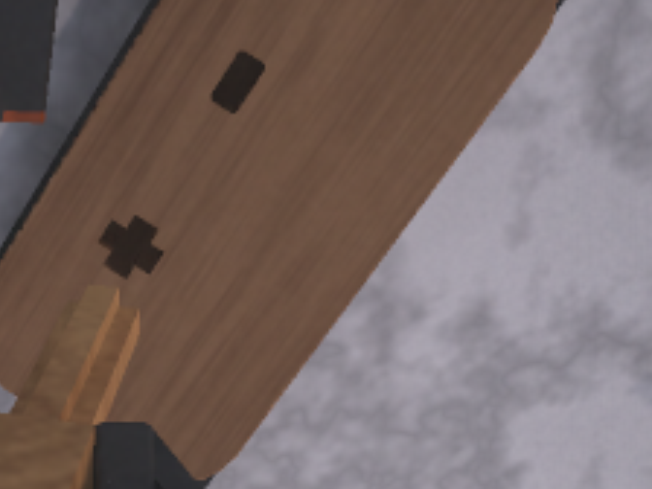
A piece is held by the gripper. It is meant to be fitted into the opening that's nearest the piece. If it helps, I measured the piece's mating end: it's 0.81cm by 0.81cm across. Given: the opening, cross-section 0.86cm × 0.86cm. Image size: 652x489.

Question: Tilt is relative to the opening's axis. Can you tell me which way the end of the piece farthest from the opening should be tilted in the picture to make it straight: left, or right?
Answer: Right
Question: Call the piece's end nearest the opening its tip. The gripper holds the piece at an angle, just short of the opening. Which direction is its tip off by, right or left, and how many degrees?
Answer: Right, 6.0 degrees
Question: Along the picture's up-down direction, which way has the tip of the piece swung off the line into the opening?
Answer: Upward
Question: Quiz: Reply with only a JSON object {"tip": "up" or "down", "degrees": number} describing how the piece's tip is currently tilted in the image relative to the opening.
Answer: {"tip": "up", "degrees": 11.7}
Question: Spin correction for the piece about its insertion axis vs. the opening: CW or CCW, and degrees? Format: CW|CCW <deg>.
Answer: CW 29.6
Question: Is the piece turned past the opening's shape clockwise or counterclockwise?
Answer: counterclockwise
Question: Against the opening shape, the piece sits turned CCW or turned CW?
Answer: CCW
